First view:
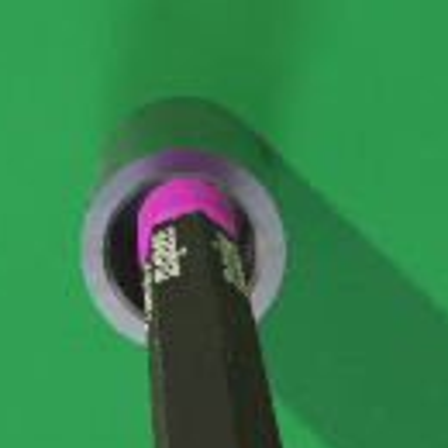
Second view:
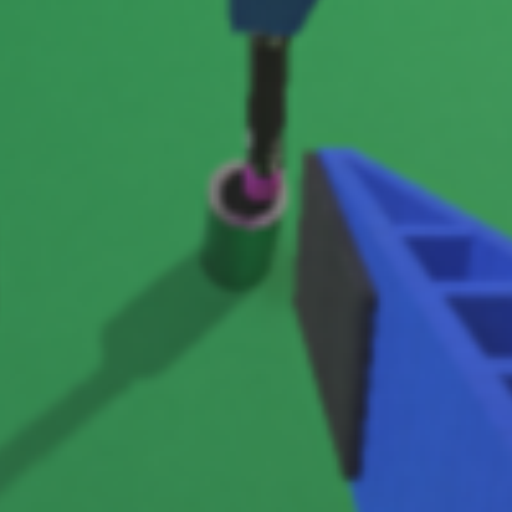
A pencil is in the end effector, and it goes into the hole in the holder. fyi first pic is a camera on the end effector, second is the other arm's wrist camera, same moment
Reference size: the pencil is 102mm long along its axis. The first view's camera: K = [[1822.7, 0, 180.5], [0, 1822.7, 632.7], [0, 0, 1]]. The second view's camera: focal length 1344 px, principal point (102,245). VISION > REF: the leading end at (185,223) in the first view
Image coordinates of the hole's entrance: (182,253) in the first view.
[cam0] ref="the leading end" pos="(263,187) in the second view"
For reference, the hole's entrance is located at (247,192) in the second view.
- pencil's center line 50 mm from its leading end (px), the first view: (214,435)
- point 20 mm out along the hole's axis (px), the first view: (183,305)
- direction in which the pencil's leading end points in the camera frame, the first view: [-0.04, -0.49, 0.87]
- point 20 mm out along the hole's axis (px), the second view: (256,148)
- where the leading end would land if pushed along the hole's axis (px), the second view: (262,194)
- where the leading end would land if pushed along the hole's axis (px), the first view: (184,215)
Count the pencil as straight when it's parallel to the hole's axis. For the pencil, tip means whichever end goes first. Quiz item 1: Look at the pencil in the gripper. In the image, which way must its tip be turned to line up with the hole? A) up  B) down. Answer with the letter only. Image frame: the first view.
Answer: B
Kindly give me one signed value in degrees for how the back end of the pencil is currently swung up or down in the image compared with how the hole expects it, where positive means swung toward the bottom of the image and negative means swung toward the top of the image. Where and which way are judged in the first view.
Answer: +5.0°
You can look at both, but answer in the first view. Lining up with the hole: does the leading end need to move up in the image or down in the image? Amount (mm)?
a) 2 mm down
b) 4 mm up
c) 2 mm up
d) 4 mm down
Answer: d
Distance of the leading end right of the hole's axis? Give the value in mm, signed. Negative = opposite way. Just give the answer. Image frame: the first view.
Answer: 0
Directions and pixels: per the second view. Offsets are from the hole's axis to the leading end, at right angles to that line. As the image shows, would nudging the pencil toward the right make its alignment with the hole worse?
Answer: Yes
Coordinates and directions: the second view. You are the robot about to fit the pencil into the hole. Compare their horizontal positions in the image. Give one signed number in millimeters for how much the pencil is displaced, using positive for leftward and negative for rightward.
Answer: -4 mm
